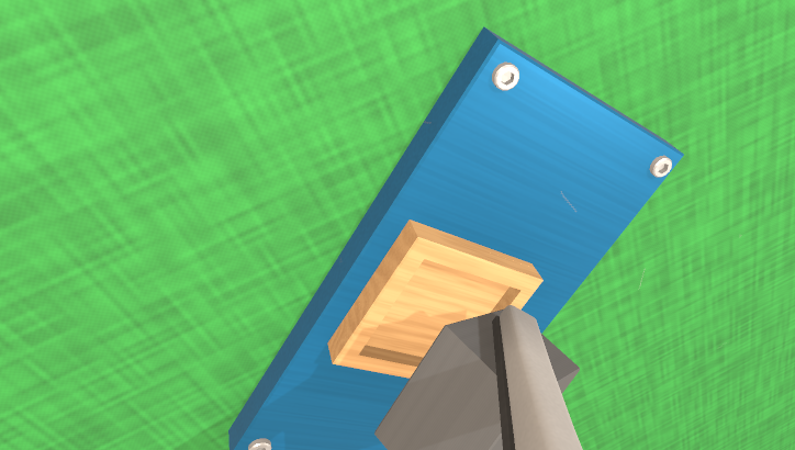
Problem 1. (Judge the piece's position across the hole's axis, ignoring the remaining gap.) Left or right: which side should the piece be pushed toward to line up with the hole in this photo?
right
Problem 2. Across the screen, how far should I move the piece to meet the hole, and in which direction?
3.0 mm to the right
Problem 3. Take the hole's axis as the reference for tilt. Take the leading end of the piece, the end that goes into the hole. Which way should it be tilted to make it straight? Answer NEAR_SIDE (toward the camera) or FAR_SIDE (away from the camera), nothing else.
FAR_SIDE
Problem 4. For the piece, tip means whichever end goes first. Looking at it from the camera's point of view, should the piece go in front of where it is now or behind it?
behind
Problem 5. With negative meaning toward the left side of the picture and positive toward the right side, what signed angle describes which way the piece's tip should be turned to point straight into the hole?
+20°
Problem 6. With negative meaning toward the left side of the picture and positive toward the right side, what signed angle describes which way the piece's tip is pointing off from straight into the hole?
-20°
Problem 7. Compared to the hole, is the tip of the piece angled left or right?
Left.
